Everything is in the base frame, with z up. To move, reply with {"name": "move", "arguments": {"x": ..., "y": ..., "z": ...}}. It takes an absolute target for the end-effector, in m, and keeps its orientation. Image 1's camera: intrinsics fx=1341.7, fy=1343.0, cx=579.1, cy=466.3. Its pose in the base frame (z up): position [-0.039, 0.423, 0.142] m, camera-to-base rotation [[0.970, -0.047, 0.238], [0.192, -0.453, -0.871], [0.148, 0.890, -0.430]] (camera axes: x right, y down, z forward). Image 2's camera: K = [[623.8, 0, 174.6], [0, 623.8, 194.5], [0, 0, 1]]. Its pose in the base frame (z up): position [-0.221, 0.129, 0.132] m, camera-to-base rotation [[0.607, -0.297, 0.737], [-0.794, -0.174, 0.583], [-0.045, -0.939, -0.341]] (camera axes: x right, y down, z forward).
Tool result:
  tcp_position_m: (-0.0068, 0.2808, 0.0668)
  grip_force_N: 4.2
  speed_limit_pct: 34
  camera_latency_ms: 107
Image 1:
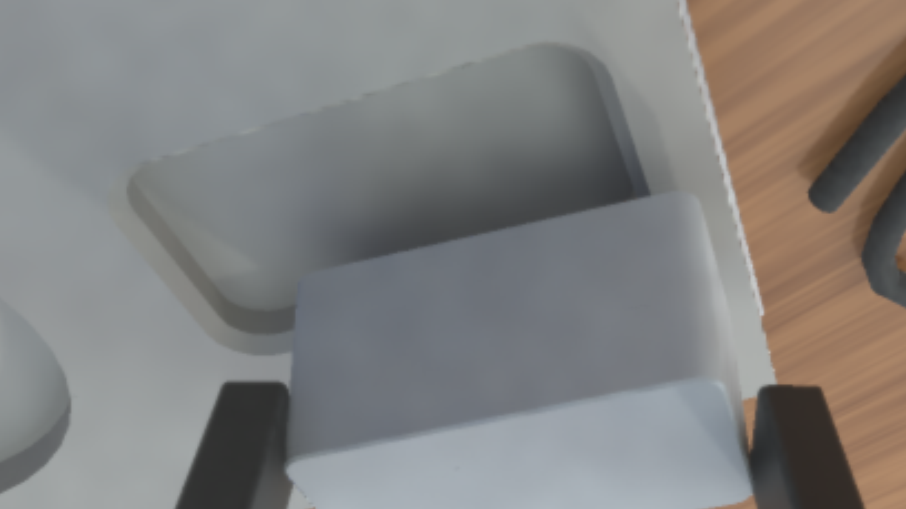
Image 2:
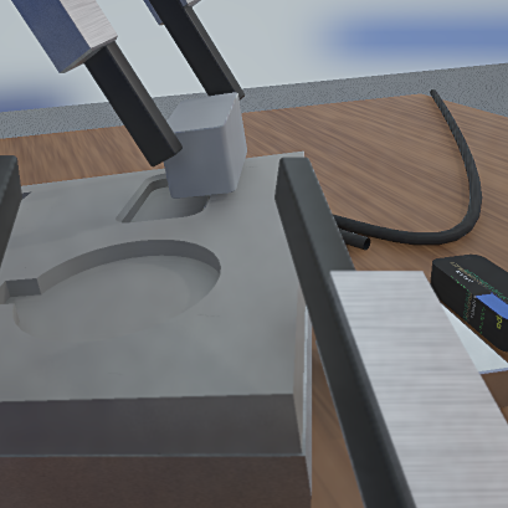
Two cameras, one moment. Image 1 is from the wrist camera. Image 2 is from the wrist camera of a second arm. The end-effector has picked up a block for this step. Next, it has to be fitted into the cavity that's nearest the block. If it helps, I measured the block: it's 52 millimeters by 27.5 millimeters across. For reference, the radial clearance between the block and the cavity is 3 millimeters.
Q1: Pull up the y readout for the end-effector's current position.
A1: 0.2808
